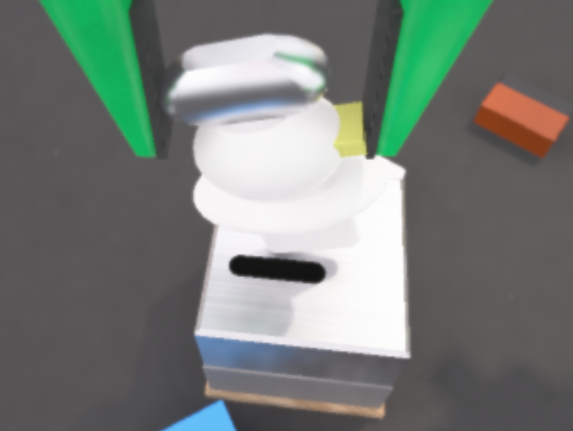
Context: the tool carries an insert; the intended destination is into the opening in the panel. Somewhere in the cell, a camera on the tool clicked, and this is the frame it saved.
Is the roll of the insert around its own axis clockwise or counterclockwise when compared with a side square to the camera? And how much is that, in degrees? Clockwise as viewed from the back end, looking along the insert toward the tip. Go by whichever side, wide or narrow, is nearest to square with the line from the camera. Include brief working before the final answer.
Across its tip, its midline runs from (269, 244) to (358, 238)
Square to the camera, that would run from (272, 259) to (354, 223)
So it's rolled about 22° clockwise
Answer: 22° clockwise
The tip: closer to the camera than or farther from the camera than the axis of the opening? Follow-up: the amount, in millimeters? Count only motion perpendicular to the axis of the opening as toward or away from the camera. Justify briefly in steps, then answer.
Tip at (313, 241), opening at (277, 269)
Gap along the axis ≈ 6.5 mm
Pushed straight in, it lands at (311, 252)
Its miss has a component of 19.7 px farther from the camera
Scale that way ≈ 3.24 px/mm
Offset = 19.7 / 3.24 = 6.1 mm
Answer: 6.1 mm farther
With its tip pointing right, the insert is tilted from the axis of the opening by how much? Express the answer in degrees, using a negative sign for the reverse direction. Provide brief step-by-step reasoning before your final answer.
Tip at (313, 241)
50 mm back along its center line: (263, 129)
If it were straight, that would be at (327, 127)
The difference has a component of 64.2 px left
At about 4.86 px/mm, that's 64.2 / 4.86 = 13.2 mm
Its back end leans asin(13.2 / 50) = 15° that way, so its tip points right
Answer: 15
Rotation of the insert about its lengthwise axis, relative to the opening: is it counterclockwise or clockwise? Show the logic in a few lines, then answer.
Across its tip, its midline runs from (269, 244) to (358, 238)
Matched to the opening, that would run from (270, 243) to (358, 240)
So it's rolled about 3° counterclockwise
Answer: counterclockwise
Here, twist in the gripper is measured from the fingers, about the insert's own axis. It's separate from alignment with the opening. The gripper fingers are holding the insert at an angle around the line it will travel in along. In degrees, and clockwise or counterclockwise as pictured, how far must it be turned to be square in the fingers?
4 degrees, counterclockwise
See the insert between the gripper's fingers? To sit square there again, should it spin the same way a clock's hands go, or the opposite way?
It should spin the opposite way to a clock's hands, by 4°.
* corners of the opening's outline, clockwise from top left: (230, 253), (326, 262), (324, 285), (227, 275)
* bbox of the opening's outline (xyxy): [227, 253, 326, 285]
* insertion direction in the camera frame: [0.01, 0.58, 0.81]
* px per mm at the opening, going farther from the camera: 3.3
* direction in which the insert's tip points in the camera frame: [0.27, 0.57, 0.77]
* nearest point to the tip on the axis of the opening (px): (277, 258)
